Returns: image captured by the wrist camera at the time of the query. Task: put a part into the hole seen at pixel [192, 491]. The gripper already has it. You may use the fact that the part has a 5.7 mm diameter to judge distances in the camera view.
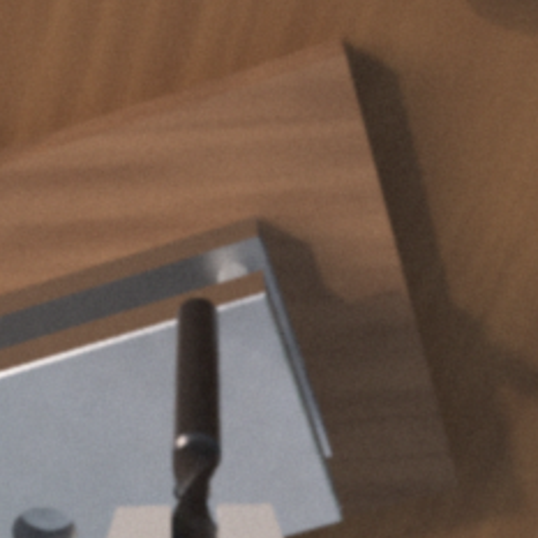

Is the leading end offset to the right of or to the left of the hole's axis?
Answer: Right

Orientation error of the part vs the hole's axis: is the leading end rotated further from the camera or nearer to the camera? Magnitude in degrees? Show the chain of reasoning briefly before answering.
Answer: If it were straight, the part would be seen about 28° from end-on
It's seen about 29° from end-on
Its tail end leans 29 - 28 = 1° further from the camera, so its leading end points nearer to the camera
Final answer: 1° nearer

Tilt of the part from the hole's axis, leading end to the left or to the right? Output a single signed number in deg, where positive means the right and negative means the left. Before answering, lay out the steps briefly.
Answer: Leading end at (198, 314)
30 mm back along its center line: (197, 439)
If it were straight, that would be at (201, 437)
The difference has a component of 4.7 px to the left
At about 8.61 px/mm, that's 4.7 / 8.61 = 0.5 mm
Its tail end leans asin(0.5 / 30) = 1° that way, so its leading end points to the right
Final answer: +1

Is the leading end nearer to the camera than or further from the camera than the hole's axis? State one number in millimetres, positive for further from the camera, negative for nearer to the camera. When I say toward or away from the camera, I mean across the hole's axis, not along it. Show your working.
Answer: Leading end at (198, 314), hole at (192, 491)
Gap along the axis ≈ 4.3 mm
Pushed straight in, it lands at (197, 299)
Its miss has a component of 191.4 px nearer to the camera
Scale that way ≈ 5.87 px/mm
Offset = 191.4 / 5.87 = 32.6 mm
Final answer: -32.6

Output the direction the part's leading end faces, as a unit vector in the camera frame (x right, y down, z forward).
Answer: [-0.04, -0.61, 0.79]
